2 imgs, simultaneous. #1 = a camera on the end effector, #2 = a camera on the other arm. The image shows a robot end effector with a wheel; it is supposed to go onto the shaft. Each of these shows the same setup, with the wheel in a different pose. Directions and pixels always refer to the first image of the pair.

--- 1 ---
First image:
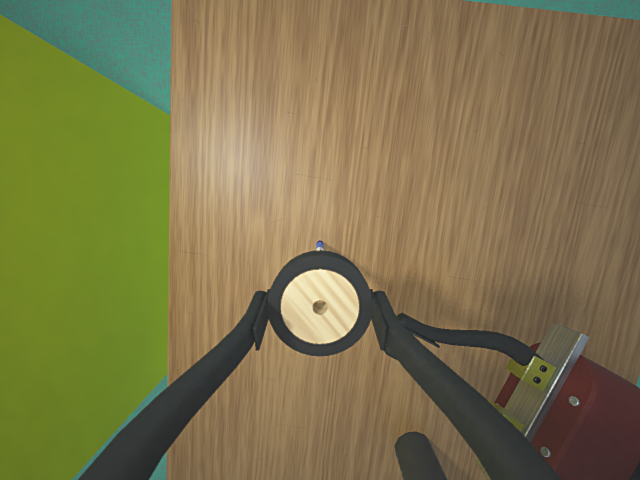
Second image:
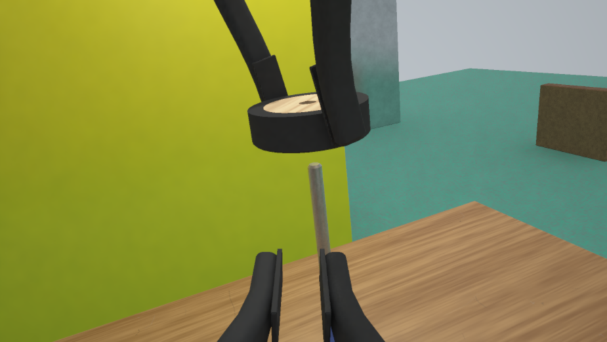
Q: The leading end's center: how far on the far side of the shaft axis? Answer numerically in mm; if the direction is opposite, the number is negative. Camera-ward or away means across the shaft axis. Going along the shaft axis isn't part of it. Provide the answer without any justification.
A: 0.0
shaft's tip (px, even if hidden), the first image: (319, 288)

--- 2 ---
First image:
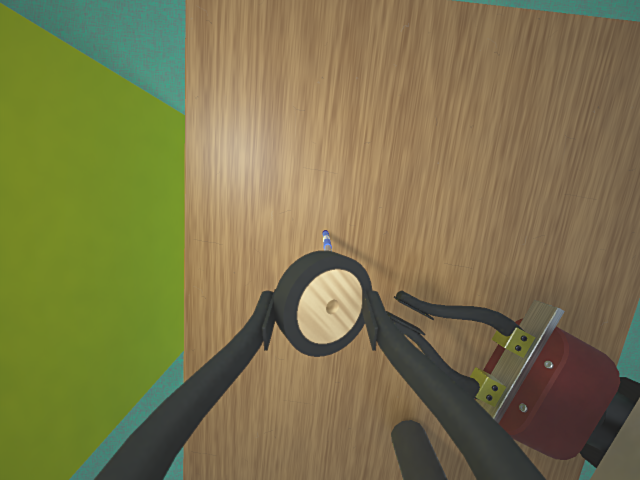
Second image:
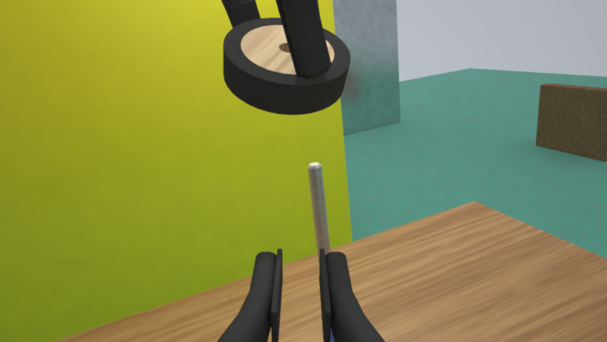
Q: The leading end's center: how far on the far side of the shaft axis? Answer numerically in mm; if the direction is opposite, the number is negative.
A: +4.4
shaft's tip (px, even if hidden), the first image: (330, 267)

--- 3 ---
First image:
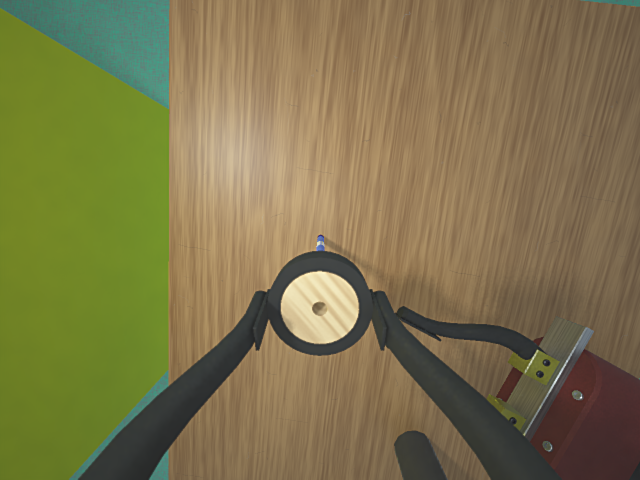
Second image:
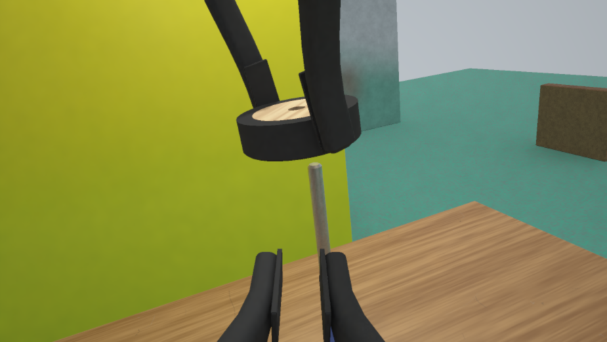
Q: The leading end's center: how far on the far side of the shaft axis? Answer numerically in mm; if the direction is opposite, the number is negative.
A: +4.5
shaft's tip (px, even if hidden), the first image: (320, 280)
